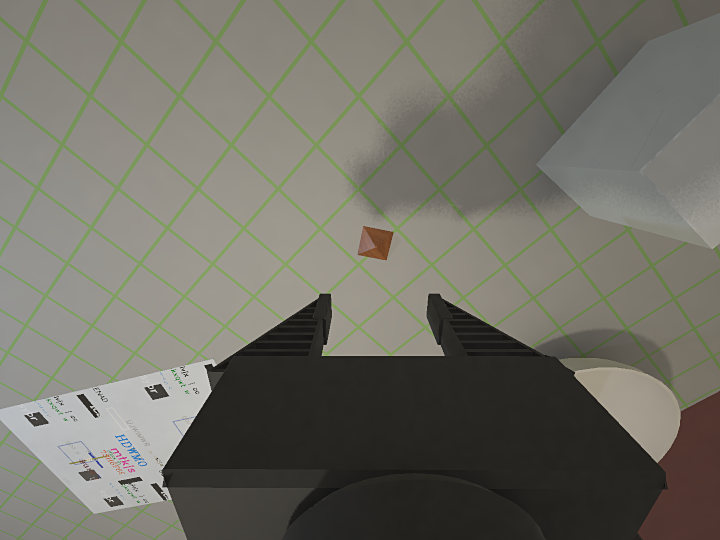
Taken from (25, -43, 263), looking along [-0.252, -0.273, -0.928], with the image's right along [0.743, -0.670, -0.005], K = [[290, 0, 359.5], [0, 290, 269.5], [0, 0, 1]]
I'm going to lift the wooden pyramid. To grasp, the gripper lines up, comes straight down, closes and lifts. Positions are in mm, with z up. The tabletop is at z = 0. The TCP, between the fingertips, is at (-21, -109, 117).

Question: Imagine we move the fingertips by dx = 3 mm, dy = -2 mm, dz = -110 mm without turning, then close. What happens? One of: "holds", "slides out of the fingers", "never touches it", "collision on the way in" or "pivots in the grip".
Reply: slides out of the fingers
